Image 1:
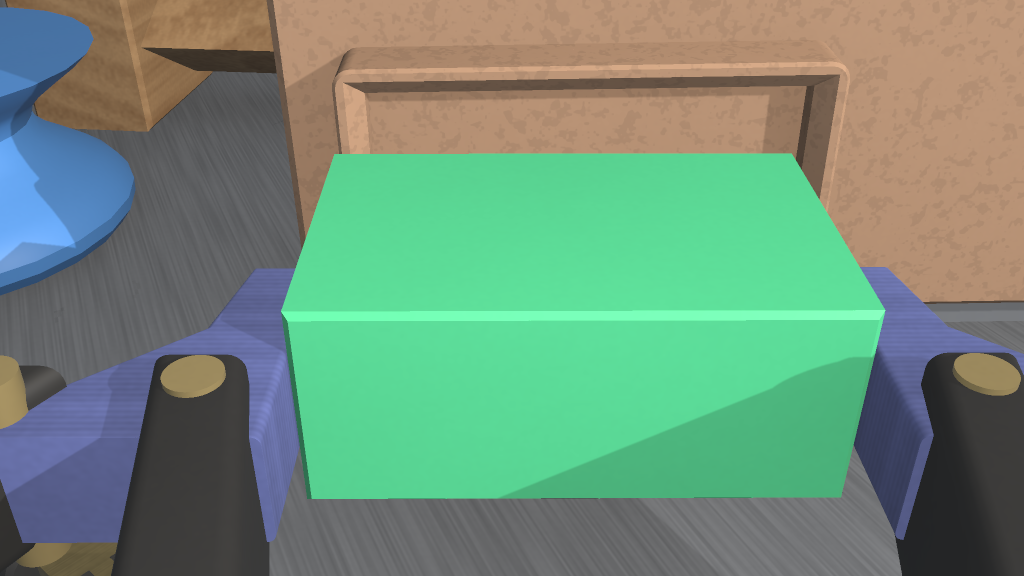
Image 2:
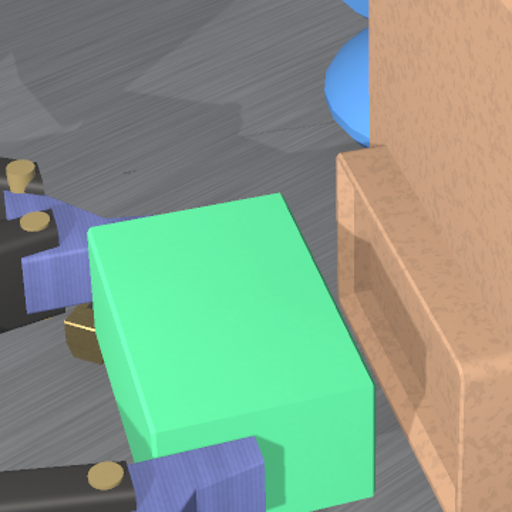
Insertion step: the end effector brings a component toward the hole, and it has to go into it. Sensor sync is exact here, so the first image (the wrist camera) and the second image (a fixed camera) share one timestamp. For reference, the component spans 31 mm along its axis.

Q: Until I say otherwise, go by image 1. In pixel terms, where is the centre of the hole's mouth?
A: (587, 189)
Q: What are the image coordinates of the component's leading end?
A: (560, 235)
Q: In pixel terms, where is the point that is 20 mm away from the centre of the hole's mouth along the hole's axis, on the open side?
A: (602, 278)
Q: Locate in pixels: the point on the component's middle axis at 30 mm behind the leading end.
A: (578, 407)
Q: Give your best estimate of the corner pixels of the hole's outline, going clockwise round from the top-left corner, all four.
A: (362, 99), (819, 92), (791, 270), (379, 276)
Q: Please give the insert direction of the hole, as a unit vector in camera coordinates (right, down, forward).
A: [-0.01, -0.52, 0.85]
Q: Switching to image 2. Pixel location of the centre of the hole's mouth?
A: (392, 332)
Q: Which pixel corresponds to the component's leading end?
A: (327, 335)
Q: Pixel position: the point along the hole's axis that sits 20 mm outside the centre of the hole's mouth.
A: (261, 359)
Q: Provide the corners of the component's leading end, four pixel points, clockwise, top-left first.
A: (284, 196), (376, 385), (375, 490), (286, 293)
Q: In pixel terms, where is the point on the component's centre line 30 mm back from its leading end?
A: (127, 377)
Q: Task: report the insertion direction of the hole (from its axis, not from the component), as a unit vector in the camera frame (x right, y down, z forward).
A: [0.94, -0.14, 0.30]
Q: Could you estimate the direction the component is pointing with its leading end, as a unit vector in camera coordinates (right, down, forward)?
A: [0.94, -0.14, 0.30]
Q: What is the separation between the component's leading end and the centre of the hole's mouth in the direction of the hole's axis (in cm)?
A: 0.90 cm
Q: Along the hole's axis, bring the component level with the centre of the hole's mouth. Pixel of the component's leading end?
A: (384, 323)
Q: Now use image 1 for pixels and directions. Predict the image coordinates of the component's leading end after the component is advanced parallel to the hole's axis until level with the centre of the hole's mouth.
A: (556, 198)
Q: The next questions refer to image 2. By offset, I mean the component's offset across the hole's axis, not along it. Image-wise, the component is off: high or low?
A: High
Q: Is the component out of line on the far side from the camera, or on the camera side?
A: On the far side from the camera, 3.5 mm.
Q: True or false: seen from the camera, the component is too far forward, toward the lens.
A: False
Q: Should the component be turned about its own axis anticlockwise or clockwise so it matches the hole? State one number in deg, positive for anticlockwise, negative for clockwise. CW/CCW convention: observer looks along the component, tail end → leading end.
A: 0.9
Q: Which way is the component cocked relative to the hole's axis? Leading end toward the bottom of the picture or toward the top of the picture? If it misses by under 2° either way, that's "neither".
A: neither
